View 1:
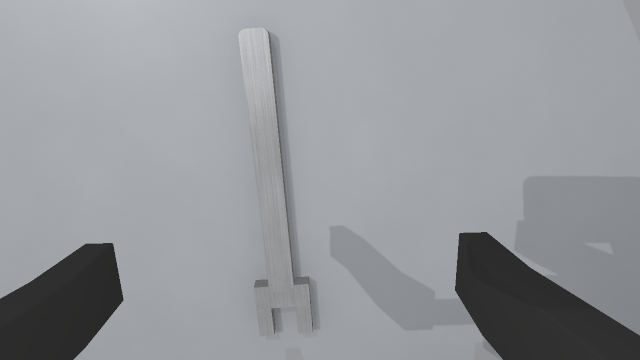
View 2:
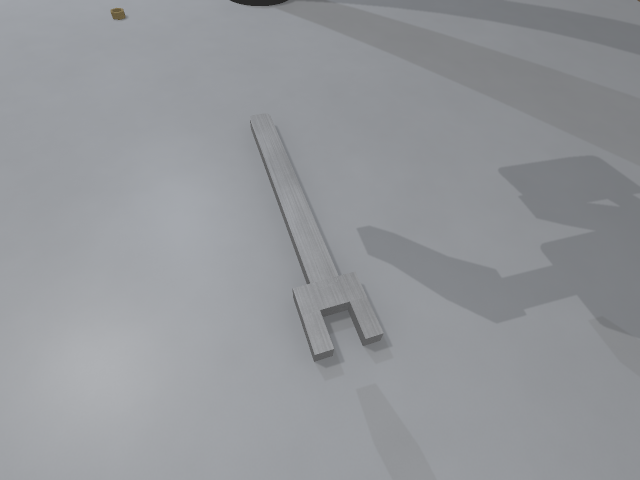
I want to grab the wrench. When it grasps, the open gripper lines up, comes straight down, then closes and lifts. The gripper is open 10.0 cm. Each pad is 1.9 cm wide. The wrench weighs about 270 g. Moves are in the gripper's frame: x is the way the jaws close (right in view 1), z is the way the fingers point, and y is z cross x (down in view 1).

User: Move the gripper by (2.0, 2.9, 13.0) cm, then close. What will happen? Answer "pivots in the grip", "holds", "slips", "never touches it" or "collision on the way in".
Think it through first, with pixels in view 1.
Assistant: Open fingertips: (254, 209) and (415, 204)
Their height above the table: 0.7 cm
Way in: clear.
The fingers overlap it by 0.3 cm from their tips.
Width at the pads: 1.6 cm
Once gripped, the pads press on it head-on.
Weight: about 270 g
Center of mass: (273, 209), 0.1 cm horizontally from the middle of where it's gripped
The pads can hold that.
Answer: holds
